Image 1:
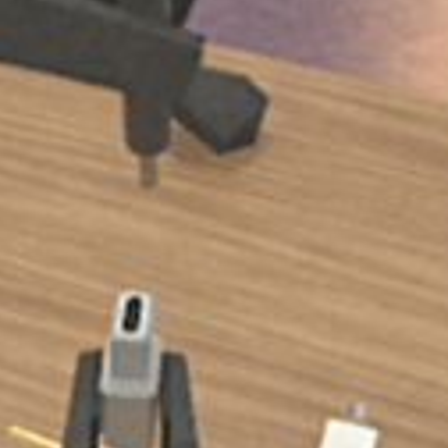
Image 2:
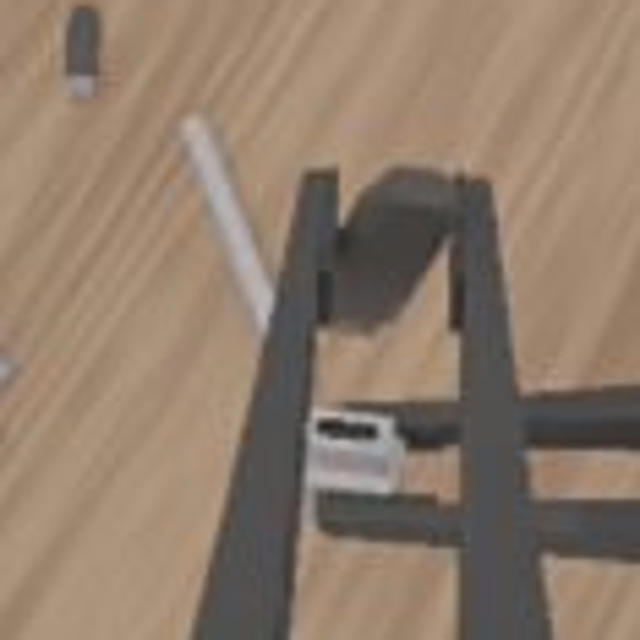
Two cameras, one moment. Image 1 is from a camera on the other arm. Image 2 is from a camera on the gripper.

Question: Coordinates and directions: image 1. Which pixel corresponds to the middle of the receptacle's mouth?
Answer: (132, 314)
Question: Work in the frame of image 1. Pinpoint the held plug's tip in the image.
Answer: (148, 167)
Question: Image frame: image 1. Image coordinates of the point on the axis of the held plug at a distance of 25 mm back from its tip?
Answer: (143, 20)
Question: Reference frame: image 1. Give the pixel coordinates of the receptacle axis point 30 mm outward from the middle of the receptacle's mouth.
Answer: (134, 139)
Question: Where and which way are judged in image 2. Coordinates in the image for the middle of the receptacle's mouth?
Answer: (347, 430)
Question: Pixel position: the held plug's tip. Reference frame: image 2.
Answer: (343, 325)
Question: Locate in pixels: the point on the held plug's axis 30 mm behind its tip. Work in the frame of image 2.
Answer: (409, 205)
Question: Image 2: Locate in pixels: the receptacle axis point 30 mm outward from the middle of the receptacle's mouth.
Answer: (338, 324)
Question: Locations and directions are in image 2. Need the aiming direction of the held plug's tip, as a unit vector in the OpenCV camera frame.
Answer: [-0.21, 0.49, 0.84]
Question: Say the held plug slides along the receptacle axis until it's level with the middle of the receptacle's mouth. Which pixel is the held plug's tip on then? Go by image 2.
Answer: (350, 416)
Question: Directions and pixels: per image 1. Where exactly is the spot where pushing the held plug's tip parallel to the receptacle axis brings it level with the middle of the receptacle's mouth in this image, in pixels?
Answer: (145, 316)
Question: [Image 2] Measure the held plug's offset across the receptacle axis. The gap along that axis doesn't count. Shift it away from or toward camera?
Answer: Toward
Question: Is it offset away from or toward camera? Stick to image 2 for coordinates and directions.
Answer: Away
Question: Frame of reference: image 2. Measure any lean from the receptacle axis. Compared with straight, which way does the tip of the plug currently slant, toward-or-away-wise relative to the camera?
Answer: Away from the camera
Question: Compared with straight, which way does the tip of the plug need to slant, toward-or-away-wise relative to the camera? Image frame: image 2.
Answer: Toward the camera
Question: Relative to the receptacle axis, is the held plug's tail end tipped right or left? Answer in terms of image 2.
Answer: Right
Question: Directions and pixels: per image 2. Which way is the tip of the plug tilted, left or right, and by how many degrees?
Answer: Left, 14 degrees
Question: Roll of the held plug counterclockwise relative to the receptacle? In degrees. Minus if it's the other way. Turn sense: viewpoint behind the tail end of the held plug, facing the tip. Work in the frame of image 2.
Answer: 6
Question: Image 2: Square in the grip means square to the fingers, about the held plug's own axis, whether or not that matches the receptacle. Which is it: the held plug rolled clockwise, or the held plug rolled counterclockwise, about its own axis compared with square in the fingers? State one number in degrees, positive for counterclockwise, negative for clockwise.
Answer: 0
